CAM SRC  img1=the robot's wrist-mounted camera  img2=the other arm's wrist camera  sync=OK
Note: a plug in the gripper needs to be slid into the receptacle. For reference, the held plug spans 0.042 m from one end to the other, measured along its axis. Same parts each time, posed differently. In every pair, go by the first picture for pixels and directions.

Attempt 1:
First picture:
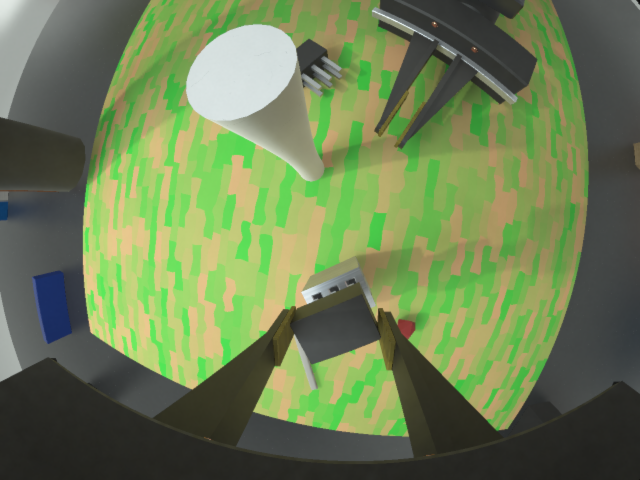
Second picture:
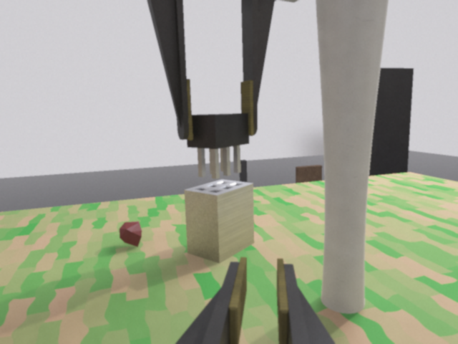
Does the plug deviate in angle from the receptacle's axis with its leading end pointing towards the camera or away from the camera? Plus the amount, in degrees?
0°
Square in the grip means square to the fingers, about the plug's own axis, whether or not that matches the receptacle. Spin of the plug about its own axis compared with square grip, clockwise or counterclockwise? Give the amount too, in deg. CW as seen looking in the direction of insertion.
25° counterclockwise
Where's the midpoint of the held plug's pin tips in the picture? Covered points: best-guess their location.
(337, 302)

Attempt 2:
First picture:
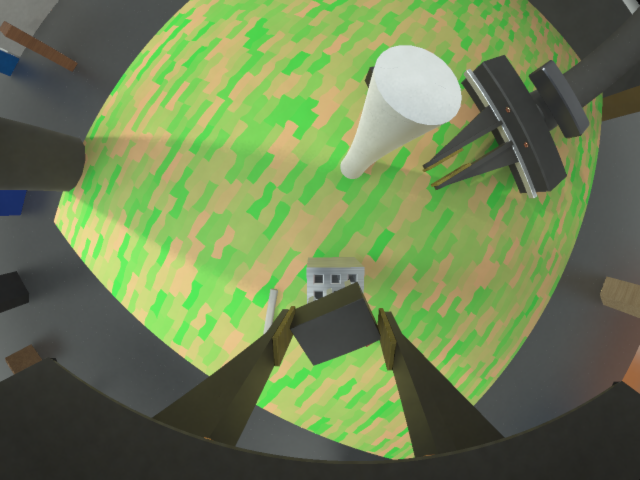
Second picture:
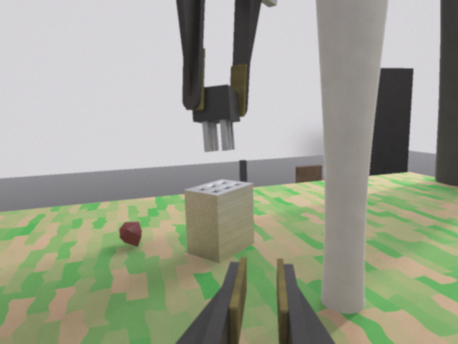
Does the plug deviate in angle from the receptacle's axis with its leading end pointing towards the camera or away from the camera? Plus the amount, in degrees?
5° towards
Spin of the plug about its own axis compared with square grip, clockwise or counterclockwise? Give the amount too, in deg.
26° counterclockwise
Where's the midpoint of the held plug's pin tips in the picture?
(334, 299)
